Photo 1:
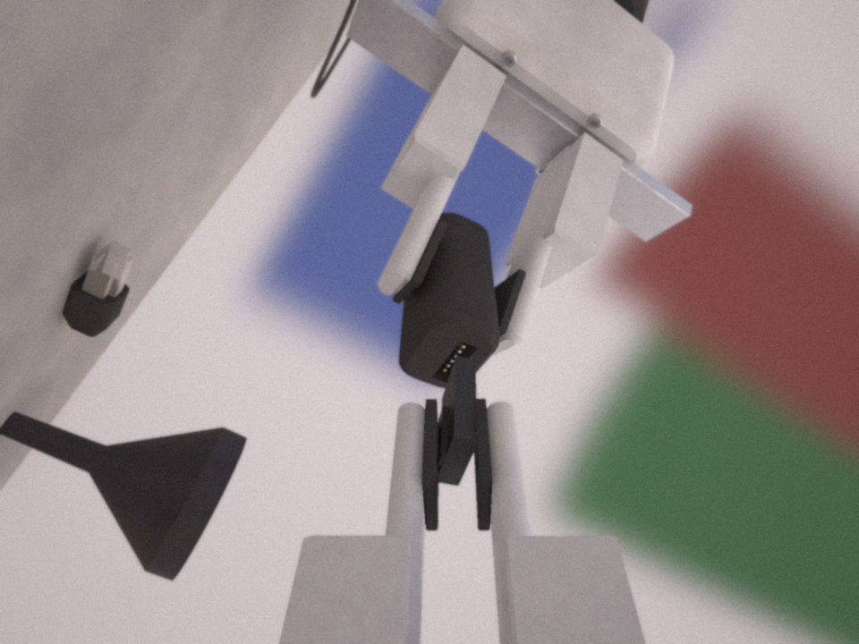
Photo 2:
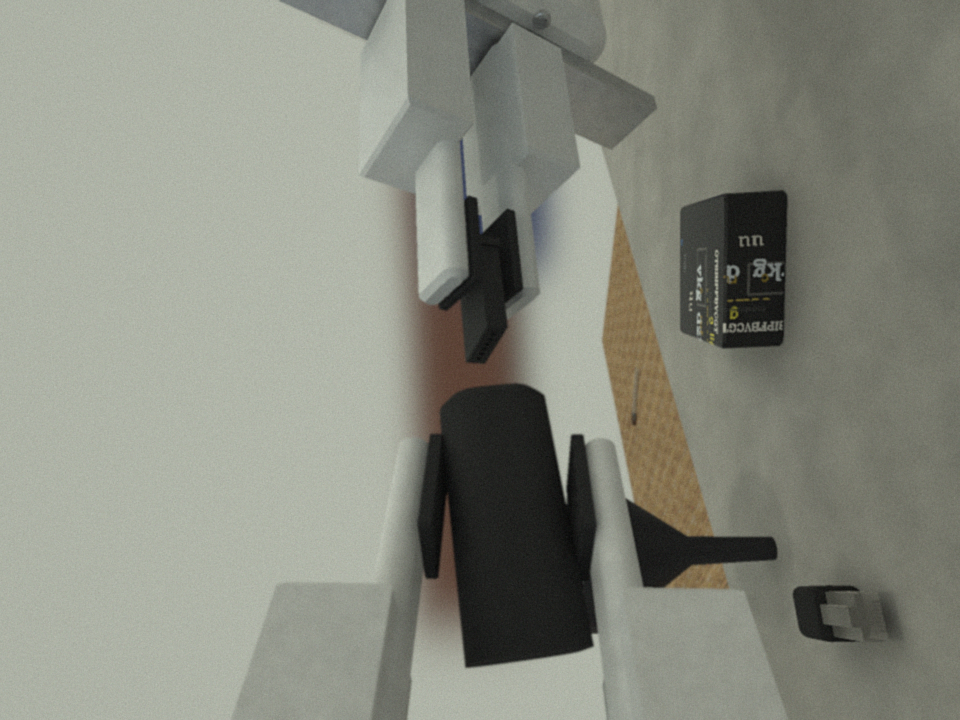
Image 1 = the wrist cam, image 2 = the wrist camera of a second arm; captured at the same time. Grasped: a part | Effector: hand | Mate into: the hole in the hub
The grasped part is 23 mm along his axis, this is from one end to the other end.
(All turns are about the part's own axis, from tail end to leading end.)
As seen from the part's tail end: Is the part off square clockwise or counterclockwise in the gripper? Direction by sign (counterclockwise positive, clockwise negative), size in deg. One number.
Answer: -14

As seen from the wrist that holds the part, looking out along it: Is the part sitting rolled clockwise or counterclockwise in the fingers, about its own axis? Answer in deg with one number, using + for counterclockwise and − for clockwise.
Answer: -14

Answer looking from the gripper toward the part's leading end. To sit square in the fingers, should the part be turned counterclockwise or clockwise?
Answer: counterclockwise
